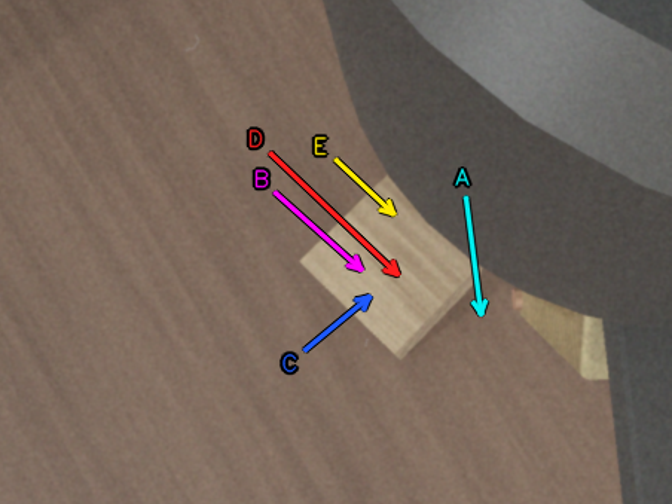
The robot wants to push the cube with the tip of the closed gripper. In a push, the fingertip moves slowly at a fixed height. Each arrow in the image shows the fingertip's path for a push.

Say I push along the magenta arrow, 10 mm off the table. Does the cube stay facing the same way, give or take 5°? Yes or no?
No
